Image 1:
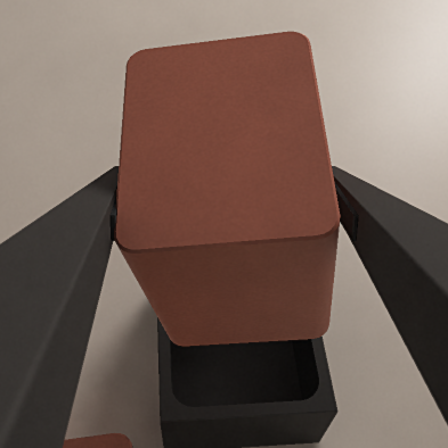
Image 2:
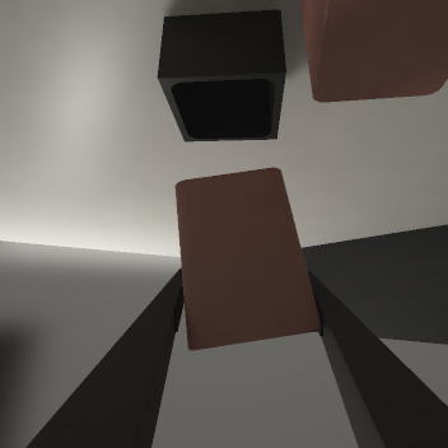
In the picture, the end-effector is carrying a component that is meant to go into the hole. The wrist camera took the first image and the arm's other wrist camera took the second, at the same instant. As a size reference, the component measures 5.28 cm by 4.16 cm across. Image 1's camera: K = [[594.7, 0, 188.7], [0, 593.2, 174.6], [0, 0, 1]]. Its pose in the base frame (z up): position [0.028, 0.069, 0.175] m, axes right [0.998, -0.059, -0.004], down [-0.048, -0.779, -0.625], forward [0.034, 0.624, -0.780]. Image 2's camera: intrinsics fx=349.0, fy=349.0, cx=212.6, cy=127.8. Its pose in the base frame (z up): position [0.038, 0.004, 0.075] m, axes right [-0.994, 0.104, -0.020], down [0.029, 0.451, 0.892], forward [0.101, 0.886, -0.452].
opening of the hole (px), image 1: [237, 316]
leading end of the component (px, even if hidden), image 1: [242, 249]
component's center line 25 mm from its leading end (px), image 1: [233, 203]
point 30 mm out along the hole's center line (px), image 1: [243, 271]
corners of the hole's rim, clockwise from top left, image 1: [165, 247], [291, 240], [323, 399], [172, 408]
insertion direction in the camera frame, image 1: [0.00, 0.63, 0.78]
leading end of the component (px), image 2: [228, 197]
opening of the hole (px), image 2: [226, 113]
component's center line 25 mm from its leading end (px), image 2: [238, 256]
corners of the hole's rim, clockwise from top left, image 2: [168, 82], [276, 78], [270, 137], [189, 139]
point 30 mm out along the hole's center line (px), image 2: [226, 170]
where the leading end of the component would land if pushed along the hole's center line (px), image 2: [228, 113]
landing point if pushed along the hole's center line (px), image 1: [233, 316]
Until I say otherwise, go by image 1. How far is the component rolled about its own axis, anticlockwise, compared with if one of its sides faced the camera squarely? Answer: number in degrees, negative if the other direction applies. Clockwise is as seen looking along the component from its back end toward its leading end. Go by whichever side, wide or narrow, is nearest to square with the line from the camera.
-6
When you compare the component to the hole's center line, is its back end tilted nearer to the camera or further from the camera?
nearer
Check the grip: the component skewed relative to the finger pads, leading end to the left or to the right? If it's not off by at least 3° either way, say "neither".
right
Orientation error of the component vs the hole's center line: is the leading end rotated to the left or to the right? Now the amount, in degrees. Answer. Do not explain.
8° right
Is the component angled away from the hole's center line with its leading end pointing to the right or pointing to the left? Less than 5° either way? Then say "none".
right
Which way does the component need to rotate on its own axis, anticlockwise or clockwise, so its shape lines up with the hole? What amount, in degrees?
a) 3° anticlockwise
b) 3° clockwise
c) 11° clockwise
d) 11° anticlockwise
a
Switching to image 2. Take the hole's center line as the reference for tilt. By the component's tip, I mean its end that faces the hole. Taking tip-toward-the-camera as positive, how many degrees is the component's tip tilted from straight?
-5 degrees
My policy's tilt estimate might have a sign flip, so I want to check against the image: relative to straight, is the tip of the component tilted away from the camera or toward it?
The tip is tilted away from the camera.
